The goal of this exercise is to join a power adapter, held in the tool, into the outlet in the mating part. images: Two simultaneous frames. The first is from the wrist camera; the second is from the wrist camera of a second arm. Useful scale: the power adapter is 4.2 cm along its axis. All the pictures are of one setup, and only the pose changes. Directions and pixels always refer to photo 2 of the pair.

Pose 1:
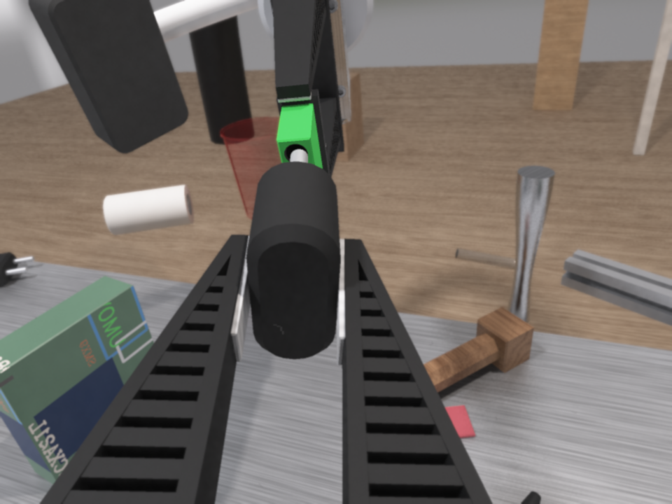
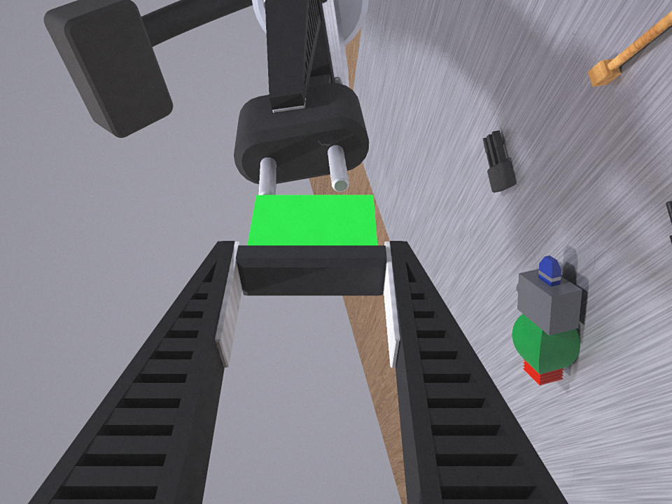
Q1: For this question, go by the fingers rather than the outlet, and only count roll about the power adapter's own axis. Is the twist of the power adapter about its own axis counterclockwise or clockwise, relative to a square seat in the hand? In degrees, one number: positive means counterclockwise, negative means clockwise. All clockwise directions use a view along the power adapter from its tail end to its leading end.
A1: 0
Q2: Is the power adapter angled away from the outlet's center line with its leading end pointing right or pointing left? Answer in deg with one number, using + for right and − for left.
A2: 4
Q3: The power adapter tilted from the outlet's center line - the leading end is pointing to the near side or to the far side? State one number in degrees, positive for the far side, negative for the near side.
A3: -3
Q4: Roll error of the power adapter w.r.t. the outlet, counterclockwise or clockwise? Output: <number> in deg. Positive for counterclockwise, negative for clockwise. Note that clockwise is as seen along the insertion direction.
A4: -9
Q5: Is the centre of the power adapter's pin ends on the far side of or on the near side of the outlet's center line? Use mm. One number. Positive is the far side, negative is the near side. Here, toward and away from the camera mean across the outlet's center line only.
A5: 0.5
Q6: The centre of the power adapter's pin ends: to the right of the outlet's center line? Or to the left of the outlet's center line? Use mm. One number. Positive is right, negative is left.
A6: -3.1

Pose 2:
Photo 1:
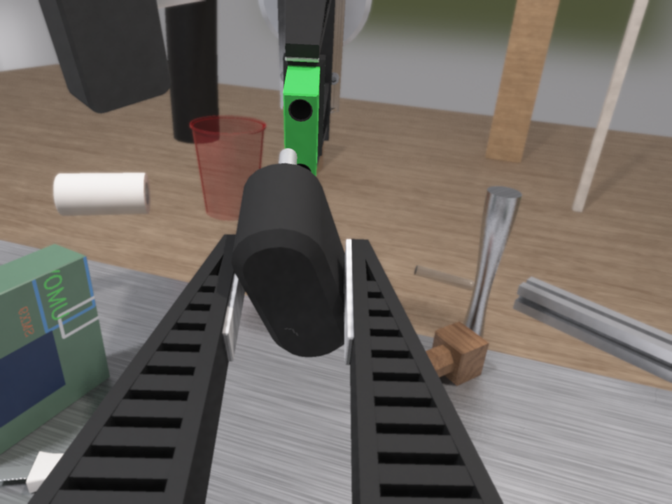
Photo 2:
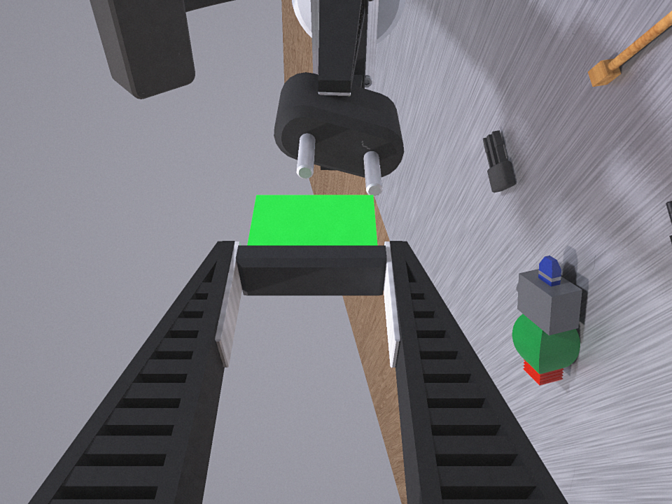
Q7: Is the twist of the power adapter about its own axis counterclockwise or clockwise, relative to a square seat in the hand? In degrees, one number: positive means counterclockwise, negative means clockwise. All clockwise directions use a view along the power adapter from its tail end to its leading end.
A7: 17
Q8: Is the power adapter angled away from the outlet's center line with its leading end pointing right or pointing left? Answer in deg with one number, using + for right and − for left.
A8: 0
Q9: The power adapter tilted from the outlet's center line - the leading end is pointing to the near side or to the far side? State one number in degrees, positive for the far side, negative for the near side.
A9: -2
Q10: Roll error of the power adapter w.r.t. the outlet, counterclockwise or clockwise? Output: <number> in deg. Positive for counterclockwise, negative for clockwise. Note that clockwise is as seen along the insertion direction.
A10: 17
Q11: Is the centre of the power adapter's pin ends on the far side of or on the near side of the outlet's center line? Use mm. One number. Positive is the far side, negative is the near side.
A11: 0.2
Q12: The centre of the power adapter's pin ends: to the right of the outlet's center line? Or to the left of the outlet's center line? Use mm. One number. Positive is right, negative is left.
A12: 6.2
